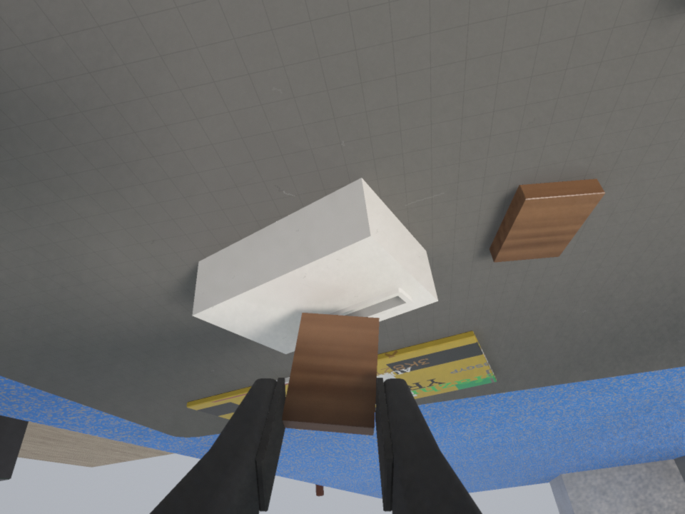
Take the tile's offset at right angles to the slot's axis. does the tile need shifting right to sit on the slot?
yes

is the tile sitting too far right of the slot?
no

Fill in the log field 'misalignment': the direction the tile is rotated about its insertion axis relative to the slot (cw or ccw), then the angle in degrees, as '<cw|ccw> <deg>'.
cw 32

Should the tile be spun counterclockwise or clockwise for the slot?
Counterclockwise

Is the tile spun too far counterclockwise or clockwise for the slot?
Clockwise

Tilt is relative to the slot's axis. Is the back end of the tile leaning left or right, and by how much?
Left, 10°

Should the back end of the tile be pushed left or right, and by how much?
Right, 10°

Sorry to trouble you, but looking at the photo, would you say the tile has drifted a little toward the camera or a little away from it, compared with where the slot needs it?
toward

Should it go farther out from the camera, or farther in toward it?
Farther out from the camera, 4.0 mm.

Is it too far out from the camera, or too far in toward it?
Too far in toward the camera, 4.0 mm.

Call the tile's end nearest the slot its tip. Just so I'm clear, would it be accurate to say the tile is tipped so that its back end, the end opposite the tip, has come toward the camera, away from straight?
Yes
